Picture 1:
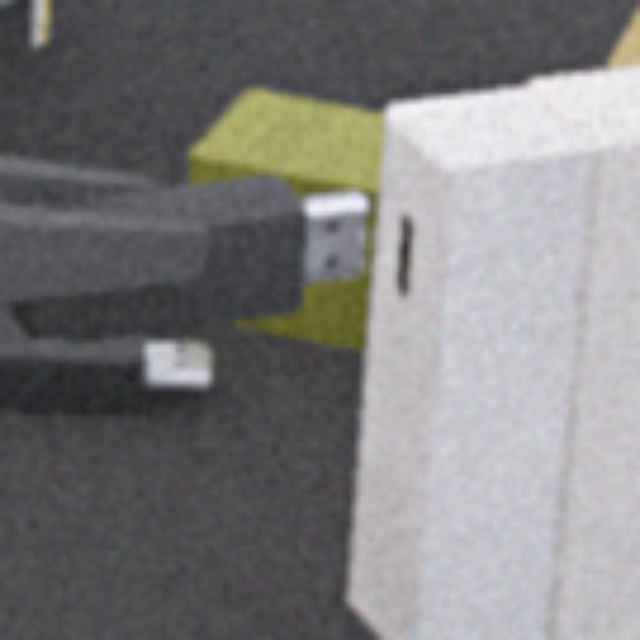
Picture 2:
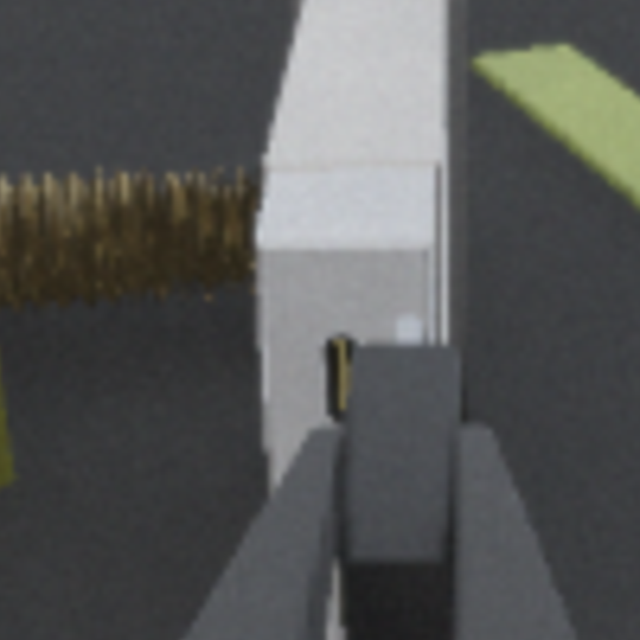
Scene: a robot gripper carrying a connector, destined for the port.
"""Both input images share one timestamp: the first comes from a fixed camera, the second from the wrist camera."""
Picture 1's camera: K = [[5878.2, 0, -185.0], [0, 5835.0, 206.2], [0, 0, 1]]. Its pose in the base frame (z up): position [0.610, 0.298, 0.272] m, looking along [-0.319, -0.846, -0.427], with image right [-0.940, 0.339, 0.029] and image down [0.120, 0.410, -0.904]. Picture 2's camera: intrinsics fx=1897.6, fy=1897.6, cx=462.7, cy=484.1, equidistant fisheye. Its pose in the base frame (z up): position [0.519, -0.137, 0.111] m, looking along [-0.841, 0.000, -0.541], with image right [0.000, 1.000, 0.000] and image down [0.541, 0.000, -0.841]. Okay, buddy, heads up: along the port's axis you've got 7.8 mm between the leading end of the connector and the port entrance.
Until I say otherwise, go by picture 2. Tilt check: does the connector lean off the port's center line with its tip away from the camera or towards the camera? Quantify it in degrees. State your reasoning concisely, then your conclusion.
If it were straight, the connector would be seen about 29° from end-on
It's seen about 29° from end-on
Its back end leans 29 - 29 = 0°
Final answer: 0°
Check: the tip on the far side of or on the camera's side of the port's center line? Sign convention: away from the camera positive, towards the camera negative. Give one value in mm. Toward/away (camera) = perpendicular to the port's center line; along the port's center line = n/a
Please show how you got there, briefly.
Picture 2: tip at (408, 361), port at (342, 380)
Picture 1: tip at (359, 234), port at (405, 256)
Let g be the gap along the axis, d the offset away from picture 2's camera, and s the offset to the right in picture 2
s ≈ 5.1 mm
In picture 2 it looks -2.0 mm out along the axis: 0.5 g + 0.87 d - 0.03 s = -2.0
In picture 1 it looks 3.8 mm out along the axis: 0.91 g + 0.23 d - 0.34 s = 3.8
Solving: g = 7.7 mm, d = -6.6 mm
Final answer: -6.6
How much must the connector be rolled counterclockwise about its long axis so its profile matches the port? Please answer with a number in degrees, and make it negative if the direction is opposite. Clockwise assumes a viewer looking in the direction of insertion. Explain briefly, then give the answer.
Across its tip, its midline runs from (392, 361) to (424, 361)
Matched to the port, that would run from (392, 361) to (424, 361)
So it's rolled about 0°
Final answer: 0
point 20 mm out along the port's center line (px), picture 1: (209, 283)
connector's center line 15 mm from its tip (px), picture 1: (209, 253)
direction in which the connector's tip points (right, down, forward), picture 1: [0.94, -0.12, 0.32]
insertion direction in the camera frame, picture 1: [0.94, -0.12, 0.32]
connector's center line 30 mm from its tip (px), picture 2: (397, 589)
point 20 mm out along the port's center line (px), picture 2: (328, 514)
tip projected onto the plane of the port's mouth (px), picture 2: (411, 315)
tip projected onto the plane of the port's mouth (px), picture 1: (436, 223)
